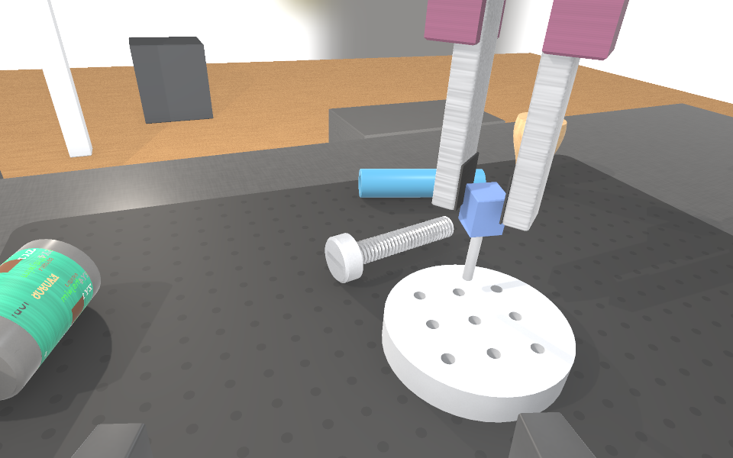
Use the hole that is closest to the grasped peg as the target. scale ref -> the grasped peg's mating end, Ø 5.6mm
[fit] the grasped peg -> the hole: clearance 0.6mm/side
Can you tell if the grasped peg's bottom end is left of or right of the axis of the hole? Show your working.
Tip at (467, 277), hole at (458, 292)
Gap along the axis ≈ 12.2 mm
Pushed straight in, it lands at (463, 294)
Its miss has a component of 5.3 px right
Scale that way ≈ 1.79 px/mm
Offset = 5.3 / 1.79 = 3.0 mm
Answer: right
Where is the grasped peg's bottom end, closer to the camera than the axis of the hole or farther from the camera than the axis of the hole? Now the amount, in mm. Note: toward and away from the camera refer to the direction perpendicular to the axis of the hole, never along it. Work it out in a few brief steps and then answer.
Tip at (467, 277), hole at (458, 292)
Gap along the axis ≈ 12.2 mm
Pushed straight in, it lands at (463, 294)
Its miss has a component of 1.3 px closer to the camera
Scale that way ≈ 1.07 px/mm
Offset = 1.3 / 1.07 = 1.2 mm
Answer: closer, 1.2 mm
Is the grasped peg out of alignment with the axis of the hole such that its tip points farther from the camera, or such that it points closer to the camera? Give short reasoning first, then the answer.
Tip at (467, 277)
50 mm back along its center line: (485, 202)
If it were straight, that would be at (484, 197)
The difference has a component of 3.8 px closer to the camera
At about 0.87 px/mm, that's 3.8 / 0.87 = 4.4 mm
Its tail end leans asin(4.4 / 50) = 5° that way, so its tip points farther from the camera
Answer: farther
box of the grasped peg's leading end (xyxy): [462, 274, 472, 281]
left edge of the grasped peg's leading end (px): (462, 276)
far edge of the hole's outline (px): (459, 288)
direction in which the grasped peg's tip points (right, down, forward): [-0.04, 0.81, 0.59]
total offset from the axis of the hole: 3.2 mm
